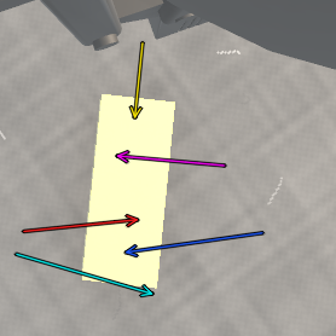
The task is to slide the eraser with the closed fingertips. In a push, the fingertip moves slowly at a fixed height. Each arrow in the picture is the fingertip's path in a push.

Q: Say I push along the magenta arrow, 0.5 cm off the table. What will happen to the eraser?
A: It slides, and turns counterclockwise by about 40° (seen from above).
